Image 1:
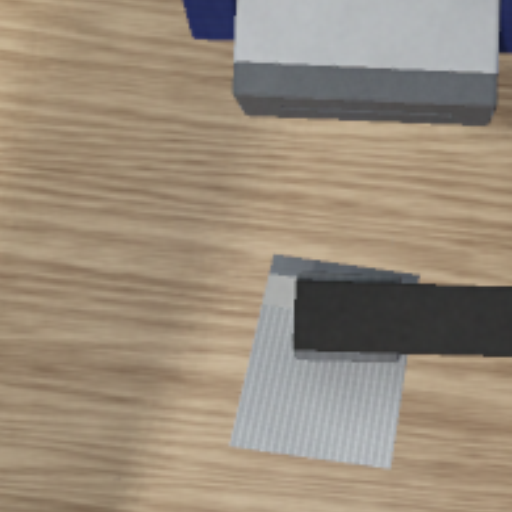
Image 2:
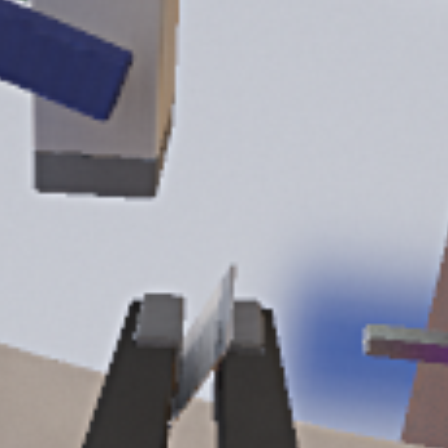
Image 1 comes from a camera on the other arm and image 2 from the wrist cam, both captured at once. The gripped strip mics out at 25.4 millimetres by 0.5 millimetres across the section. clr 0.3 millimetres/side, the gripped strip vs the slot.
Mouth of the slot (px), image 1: x=366, y=111
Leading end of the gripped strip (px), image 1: x=346, y=265
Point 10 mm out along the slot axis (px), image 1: x=364, y=175
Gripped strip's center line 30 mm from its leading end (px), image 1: x=316, y=425
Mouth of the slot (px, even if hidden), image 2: x=112, y=153
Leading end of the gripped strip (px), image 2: x=231, y=301
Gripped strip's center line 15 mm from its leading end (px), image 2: x=184, y=370
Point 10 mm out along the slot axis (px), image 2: x=110, y=221
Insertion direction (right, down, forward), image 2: [0.05, -0.89, -0.46]
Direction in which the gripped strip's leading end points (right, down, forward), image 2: [0.48, -0.71, -0.52]
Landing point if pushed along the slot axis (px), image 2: x=244, y=156
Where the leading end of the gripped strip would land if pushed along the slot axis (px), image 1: x=351, y=134
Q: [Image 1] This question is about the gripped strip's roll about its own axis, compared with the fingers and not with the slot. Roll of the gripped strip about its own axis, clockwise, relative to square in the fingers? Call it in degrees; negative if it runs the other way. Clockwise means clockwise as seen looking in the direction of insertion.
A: -2
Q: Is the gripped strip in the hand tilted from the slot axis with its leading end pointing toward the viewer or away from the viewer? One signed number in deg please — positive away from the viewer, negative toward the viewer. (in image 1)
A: 26
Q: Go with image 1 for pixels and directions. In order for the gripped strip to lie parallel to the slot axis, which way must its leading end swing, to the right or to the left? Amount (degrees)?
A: Left, 7°
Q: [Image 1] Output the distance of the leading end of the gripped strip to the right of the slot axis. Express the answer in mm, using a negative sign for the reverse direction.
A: -2
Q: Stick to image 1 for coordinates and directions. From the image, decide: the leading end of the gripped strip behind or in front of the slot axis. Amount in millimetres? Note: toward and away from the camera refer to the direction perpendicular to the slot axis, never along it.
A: Behind, 19 mm
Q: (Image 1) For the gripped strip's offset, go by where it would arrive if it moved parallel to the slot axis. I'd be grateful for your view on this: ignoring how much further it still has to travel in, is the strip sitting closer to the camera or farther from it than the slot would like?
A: farther
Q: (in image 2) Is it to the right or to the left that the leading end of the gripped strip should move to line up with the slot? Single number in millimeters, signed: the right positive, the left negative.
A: -19
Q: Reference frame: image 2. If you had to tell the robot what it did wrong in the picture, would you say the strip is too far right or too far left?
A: I'd say it's too far right.
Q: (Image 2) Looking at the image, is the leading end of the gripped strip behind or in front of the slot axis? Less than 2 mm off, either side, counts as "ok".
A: Behind
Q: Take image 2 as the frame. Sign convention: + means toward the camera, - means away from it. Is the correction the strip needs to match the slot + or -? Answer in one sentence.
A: The correction is +.
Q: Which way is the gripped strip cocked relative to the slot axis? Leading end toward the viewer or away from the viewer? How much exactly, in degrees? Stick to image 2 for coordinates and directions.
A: Toward, 8°
